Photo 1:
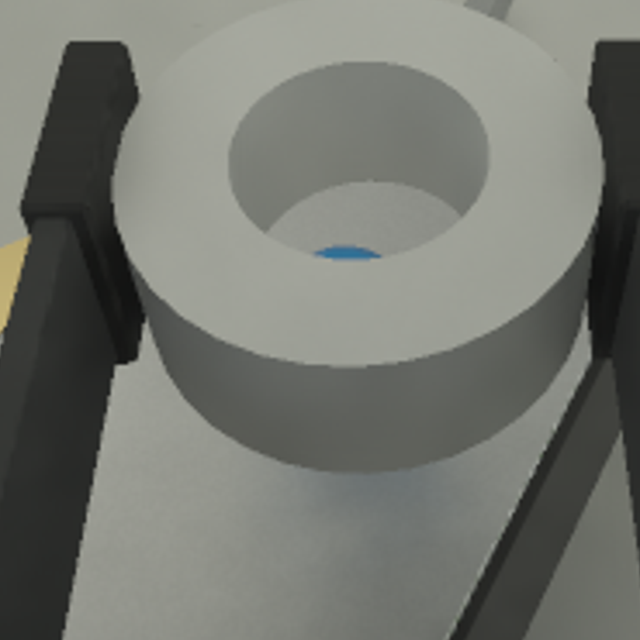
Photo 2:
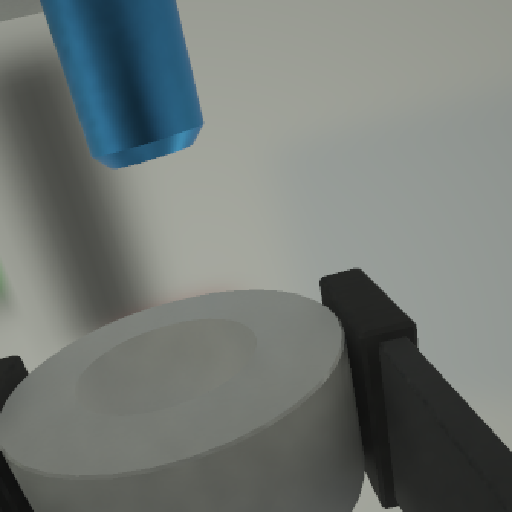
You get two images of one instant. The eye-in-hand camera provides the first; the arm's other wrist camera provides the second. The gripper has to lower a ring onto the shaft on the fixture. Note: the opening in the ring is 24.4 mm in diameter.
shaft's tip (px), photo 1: [341, 285]
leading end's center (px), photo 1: [368, 271]
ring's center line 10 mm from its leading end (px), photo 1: [363, 212]
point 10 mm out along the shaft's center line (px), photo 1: [337, 237]
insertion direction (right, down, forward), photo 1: [-0.01, 0.70, 0.72]
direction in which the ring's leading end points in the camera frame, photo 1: [0.01, 0.70, 0.72]
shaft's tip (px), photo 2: [151, 156]
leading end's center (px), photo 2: [164, 361]
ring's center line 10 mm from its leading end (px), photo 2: [185, 423]
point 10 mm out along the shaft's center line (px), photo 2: [172, 230]
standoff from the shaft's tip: 23 mm
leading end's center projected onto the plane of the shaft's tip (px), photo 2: [105, 180]
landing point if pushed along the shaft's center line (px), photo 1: [374, 384]
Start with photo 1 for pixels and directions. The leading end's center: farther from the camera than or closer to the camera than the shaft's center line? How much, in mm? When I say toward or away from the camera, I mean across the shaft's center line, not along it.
14 mm closer
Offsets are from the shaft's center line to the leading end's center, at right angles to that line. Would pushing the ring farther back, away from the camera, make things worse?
No
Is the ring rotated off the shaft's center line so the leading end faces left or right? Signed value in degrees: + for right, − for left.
+1
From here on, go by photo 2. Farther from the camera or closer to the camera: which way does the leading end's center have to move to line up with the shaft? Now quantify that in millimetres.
13 mm farther
